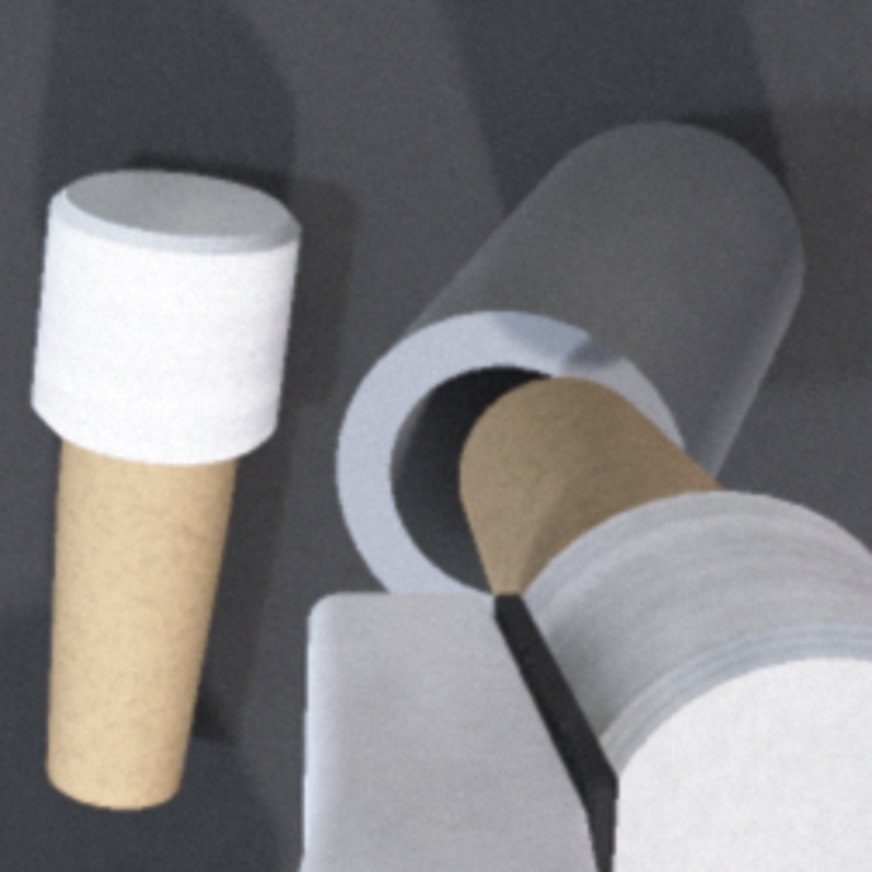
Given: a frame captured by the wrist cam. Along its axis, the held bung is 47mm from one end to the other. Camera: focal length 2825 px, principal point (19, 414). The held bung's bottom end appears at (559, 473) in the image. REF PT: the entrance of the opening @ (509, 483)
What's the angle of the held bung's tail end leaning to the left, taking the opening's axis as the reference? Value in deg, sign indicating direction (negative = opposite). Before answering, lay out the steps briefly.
Leading end at (559, 473)
30 mm back along its center line: (699, 691)
If it were straight, that would be at (418, 695)
The difference has a component of 271.2 px to the right
At about 23.68 px/mm, that's 271.2 / 23.68 = 11.5 mm
Its tail end leans asin(11.5 / 30) = 23° that way, so its leading end points to the left
Answer: -23
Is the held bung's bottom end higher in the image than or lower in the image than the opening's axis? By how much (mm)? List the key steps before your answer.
Leading end at (559, 473), opening at (509, 483)
Gap along the axis ≈ 8.5 mm
Pushed straight in, it lands at (590, 423)
Its miss has a component of 69.6 px toward the top of the picture
Scale that way ≈ 17.02 px/mm
Offset = 69.6 / 17.02 = 4.1 mm
Answer: higher, 4.1 mm
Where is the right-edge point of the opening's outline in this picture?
(633, 499)
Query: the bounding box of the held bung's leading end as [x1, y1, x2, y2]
[460, 377, 657, 566]
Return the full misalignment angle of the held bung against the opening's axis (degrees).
23 degrees
